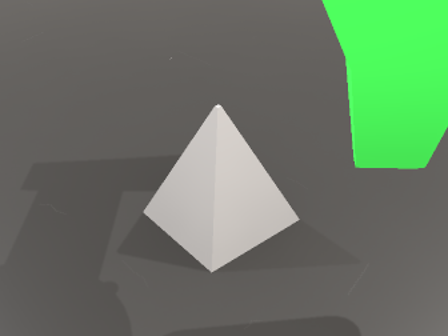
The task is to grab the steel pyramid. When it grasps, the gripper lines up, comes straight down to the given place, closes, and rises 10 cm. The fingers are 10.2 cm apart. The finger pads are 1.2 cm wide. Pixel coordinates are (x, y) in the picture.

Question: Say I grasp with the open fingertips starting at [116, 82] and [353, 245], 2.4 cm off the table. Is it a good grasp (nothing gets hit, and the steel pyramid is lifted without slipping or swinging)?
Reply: Yes
